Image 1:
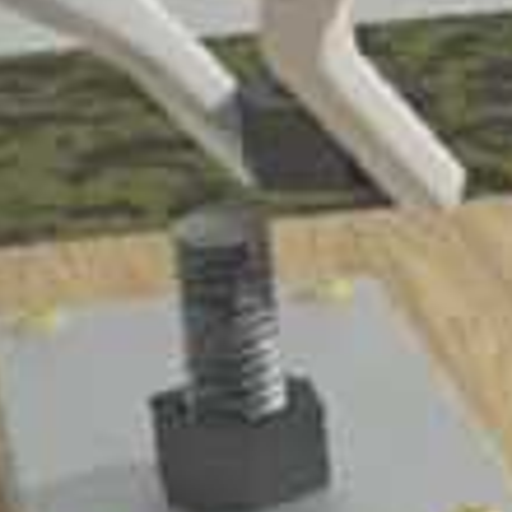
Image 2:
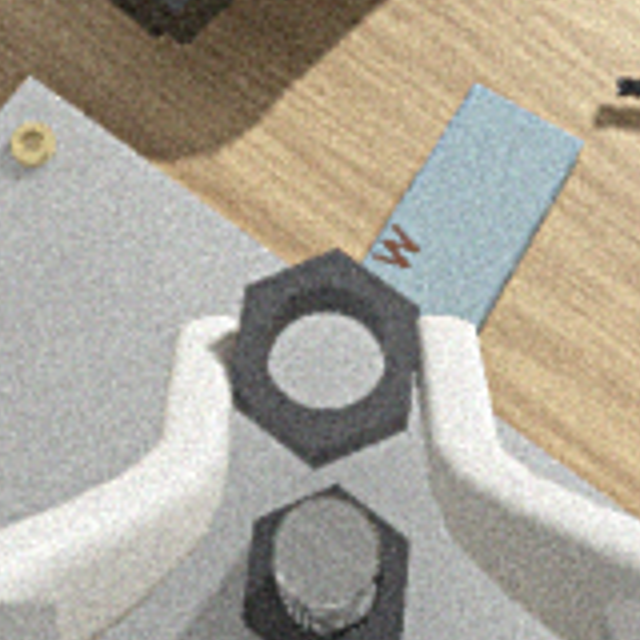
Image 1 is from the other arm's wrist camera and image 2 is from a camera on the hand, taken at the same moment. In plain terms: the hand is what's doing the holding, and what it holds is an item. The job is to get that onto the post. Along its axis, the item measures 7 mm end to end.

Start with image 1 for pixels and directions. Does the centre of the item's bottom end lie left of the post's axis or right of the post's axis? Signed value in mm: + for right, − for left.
+9
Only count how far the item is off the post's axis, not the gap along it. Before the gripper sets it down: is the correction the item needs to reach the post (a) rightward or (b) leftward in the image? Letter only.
b
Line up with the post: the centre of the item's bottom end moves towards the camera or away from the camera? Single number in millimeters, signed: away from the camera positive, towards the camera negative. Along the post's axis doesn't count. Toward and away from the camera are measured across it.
-9
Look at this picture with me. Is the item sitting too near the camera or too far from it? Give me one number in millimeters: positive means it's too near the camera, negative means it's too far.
-9 mm
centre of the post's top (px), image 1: (219, 224)
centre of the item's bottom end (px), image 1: (331, 172)
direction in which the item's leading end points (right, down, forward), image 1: [0.03, 0.91, 0.42]
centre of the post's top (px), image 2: (326, 550)
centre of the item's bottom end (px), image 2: (326, 370)
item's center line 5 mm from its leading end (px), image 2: (326, 353)
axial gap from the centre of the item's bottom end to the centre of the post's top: 1 mm
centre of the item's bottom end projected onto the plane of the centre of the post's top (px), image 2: (326, 374)
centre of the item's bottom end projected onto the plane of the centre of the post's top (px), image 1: (332, 185)
